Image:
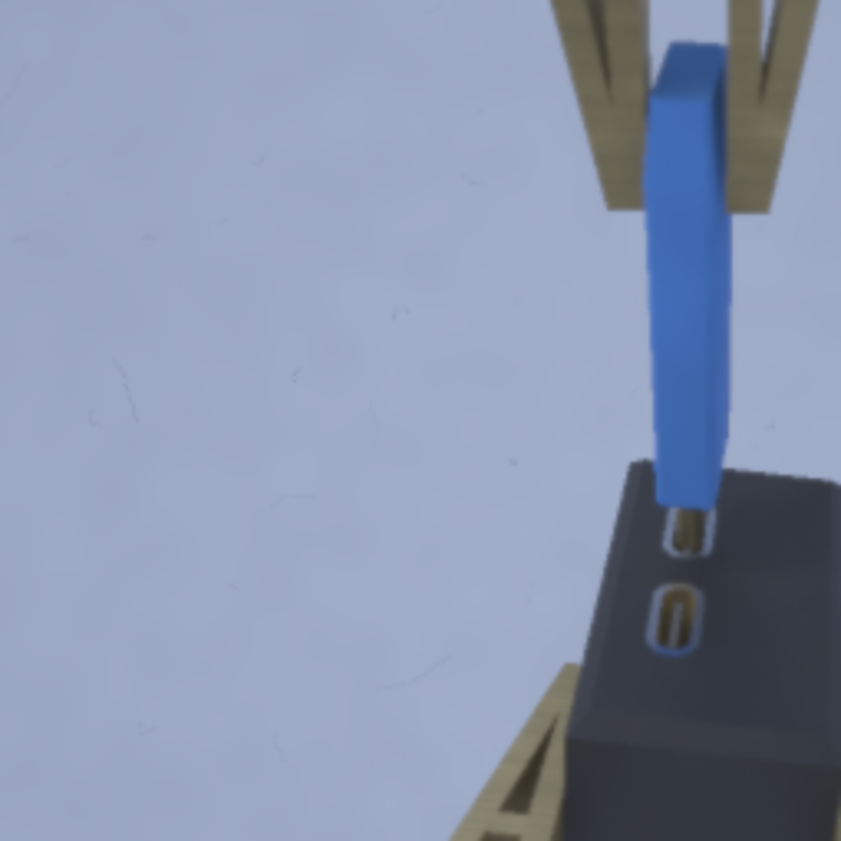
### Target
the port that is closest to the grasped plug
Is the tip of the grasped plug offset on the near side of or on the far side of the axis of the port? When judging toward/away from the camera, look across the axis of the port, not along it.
near side

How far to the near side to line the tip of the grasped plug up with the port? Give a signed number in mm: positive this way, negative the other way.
-2.1

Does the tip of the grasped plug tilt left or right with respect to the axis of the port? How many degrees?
4° right

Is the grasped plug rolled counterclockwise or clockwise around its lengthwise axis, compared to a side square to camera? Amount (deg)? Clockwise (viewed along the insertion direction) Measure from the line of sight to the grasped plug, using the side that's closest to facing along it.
9° clockwise

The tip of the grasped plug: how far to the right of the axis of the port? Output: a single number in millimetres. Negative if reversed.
0.4

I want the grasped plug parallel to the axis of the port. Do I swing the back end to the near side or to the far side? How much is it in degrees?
8° to the far side

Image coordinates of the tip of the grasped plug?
(694,522)

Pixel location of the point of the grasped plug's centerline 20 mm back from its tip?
(692,356)

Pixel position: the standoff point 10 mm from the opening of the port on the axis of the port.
(697,444)

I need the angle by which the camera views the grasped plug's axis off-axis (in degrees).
47

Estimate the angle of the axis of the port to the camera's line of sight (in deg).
55

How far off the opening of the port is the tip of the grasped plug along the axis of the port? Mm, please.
2.3 mm

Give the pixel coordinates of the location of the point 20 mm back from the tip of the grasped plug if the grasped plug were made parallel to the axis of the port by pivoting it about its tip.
(711,339)

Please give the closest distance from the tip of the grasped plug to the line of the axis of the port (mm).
2.2
